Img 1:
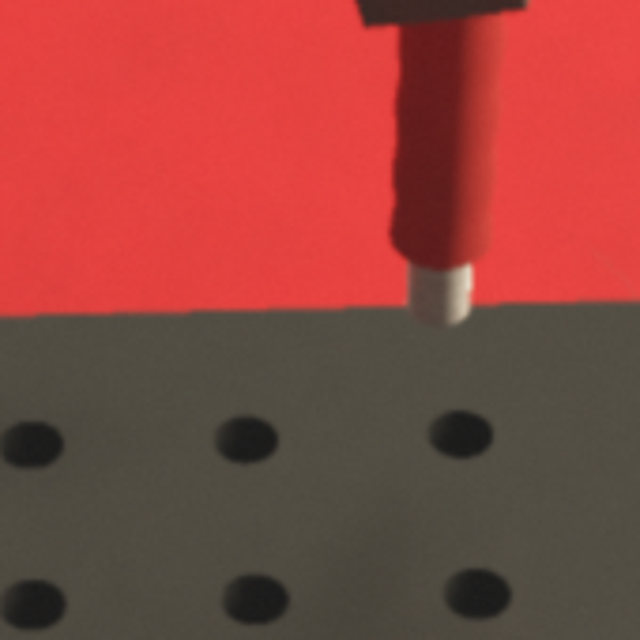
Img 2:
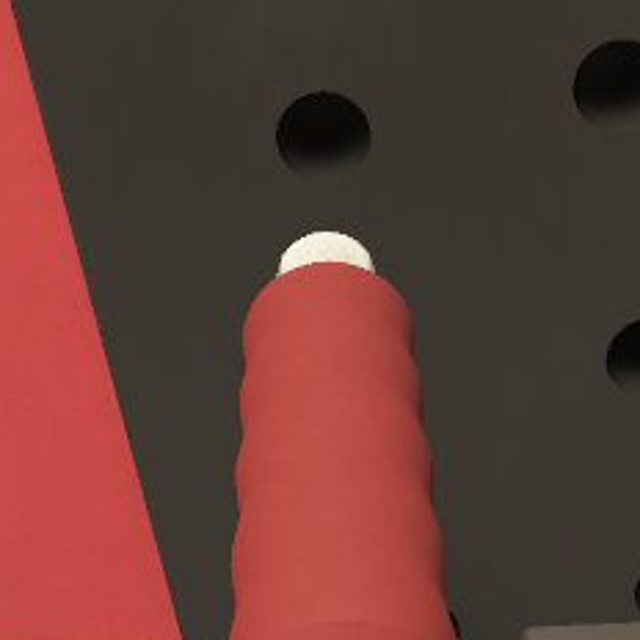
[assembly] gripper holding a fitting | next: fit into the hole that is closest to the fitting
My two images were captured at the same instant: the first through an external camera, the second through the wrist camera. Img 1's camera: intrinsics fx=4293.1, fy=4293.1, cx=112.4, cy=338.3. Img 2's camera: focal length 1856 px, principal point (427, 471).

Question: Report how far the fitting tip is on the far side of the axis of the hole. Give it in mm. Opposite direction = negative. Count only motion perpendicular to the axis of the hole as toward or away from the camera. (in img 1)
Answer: 0

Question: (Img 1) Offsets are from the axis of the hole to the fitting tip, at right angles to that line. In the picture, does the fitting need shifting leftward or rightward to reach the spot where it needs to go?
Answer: It needs shifting rightward.

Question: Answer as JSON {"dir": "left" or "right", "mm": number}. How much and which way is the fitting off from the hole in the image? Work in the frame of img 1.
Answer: {"dir": "left", "mm": 3}
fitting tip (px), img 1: (436, 306)
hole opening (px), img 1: (460, 434)
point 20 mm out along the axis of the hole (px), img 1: (470, 276)
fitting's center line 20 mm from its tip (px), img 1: (445, 138)
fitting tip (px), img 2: (326, 275)
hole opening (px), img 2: (323, 137)
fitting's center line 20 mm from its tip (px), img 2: (333, 440)
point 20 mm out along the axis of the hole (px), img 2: (329, 258)
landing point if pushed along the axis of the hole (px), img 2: (322, 178)
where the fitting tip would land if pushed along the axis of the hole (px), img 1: (430, 430)
